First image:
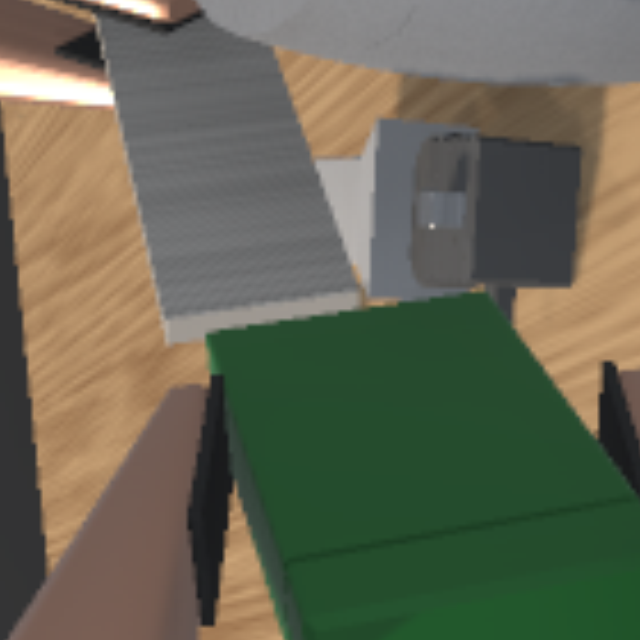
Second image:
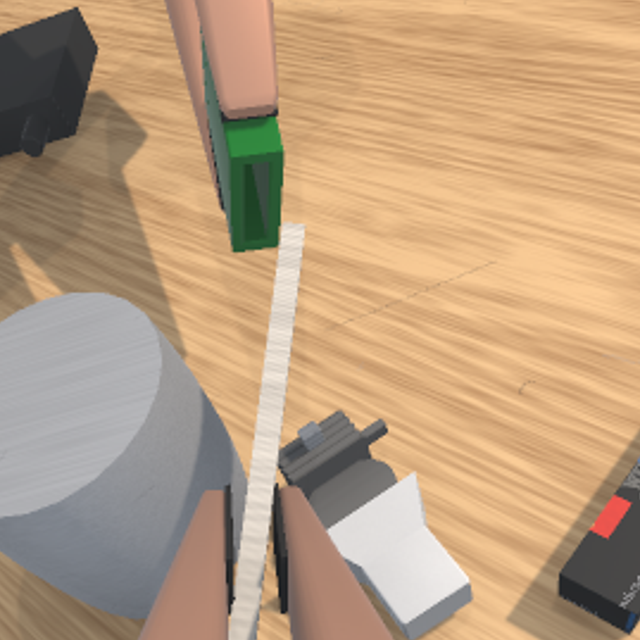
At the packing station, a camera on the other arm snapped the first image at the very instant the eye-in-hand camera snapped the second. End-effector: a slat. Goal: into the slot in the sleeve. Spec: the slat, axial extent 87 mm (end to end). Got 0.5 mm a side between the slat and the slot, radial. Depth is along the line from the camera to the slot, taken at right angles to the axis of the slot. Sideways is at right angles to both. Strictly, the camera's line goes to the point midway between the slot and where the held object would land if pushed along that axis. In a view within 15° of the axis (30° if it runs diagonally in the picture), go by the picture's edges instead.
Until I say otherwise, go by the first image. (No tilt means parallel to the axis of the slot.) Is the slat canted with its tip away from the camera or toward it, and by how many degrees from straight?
Tip away from the camera, 15°

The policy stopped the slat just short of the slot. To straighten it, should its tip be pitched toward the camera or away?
Its tip should be pitched toward the camera.

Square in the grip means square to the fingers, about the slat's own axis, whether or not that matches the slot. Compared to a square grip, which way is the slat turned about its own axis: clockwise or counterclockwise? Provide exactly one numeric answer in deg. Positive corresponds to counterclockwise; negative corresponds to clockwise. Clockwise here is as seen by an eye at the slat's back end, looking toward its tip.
0

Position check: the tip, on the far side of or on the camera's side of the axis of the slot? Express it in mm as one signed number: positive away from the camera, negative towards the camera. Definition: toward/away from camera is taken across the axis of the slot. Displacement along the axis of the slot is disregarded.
2

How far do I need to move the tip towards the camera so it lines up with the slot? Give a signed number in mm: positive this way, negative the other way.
2

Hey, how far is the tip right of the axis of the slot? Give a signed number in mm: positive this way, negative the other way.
-6

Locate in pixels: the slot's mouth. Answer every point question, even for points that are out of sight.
(352, 358)

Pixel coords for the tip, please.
(263, 318)

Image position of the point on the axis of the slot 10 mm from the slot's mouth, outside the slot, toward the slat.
(328, 312)

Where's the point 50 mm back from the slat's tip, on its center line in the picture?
(188, 56)

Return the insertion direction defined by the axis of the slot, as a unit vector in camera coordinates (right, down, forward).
[0.25, 0.53, -0.81]

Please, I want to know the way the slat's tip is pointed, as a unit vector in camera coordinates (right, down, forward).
[0.24, 0.74, -0.63]

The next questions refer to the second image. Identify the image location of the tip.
(290, 260)

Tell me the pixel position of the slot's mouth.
(256, 206)

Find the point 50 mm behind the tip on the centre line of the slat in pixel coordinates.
(259, 509)

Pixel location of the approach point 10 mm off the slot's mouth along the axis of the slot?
(264, 247)

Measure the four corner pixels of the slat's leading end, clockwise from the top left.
(282, 221), (305, 223), (297, 294), (278, 291)

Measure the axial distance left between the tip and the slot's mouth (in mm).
18 mm

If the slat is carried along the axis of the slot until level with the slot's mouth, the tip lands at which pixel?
(274, 184)

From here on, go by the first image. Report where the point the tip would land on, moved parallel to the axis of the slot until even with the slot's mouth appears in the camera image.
(298, 400)
